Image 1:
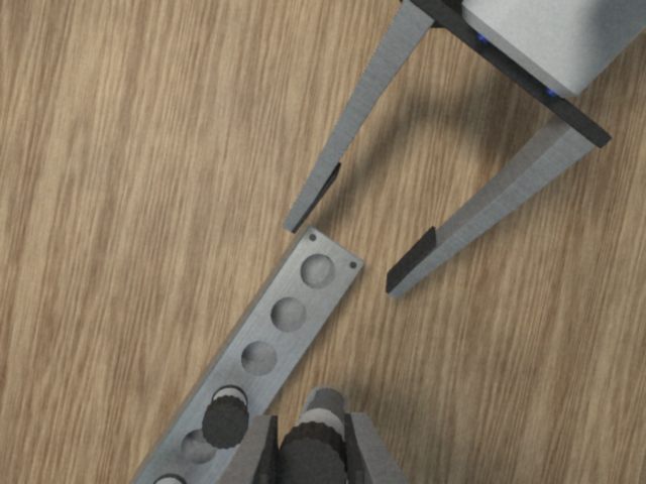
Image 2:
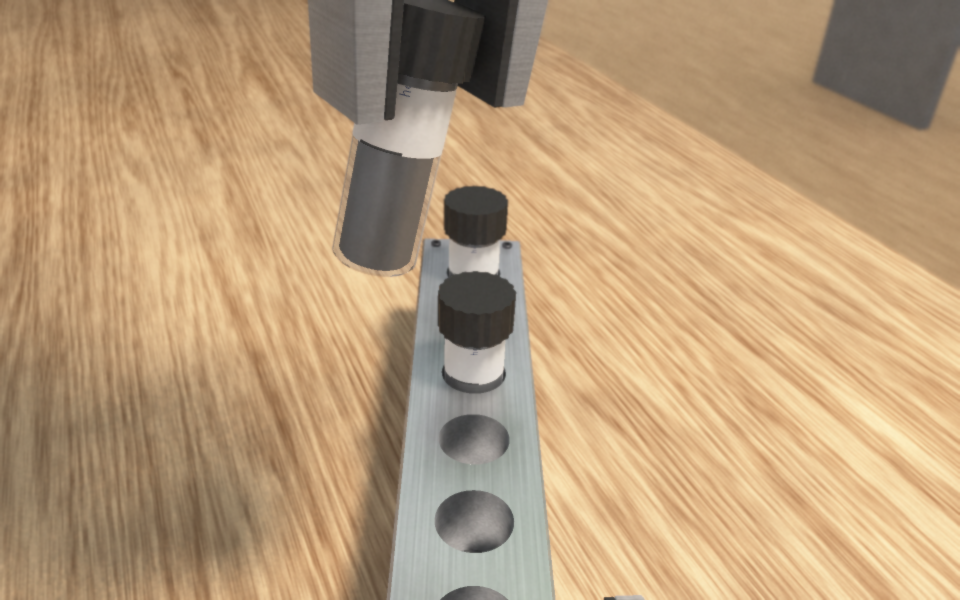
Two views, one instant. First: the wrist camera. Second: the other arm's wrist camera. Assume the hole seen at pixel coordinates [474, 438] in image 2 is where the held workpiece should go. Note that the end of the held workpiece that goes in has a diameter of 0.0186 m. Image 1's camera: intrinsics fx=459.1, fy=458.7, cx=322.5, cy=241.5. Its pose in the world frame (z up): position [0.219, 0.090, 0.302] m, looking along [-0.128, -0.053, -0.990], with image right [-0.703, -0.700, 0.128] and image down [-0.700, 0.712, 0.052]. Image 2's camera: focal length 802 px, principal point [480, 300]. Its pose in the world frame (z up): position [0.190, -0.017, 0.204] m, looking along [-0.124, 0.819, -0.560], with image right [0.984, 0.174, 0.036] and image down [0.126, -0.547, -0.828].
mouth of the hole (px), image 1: [259, 358]
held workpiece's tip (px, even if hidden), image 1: [328, 404]
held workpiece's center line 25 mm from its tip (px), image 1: [320, 431]
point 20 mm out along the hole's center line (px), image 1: [258, 370]
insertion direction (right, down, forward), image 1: [-0.13, -0.05, 0.99]
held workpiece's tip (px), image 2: [373, 258]
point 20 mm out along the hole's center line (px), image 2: [476, 384]
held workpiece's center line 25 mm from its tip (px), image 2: [396, 150]
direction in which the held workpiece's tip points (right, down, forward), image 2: [-0.24, 0.87, 0.43]
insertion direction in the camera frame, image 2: [-0.04, 0.83, 0.56]
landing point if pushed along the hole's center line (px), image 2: [383, 481]
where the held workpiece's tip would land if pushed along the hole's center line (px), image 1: [311, 355]
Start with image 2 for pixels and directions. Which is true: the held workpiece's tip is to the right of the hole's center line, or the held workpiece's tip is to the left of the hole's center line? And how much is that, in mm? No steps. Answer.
24.9 mm left
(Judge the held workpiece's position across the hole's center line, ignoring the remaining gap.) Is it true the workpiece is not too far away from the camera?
Yes
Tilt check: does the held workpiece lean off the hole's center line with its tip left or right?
left
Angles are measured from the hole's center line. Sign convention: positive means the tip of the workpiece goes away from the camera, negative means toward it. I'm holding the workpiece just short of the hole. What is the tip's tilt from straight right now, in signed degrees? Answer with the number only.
-7
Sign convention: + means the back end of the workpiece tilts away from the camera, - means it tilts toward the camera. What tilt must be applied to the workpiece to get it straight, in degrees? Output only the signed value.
-7
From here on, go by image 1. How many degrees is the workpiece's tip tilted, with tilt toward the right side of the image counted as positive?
14°
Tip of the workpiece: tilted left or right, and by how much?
Right by 14°
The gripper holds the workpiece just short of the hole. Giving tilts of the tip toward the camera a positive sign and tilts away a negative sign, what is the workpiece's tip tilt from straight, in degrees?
-3°
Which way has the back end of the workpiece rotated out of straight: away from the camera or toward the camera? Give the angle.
Toward the camera, 3°
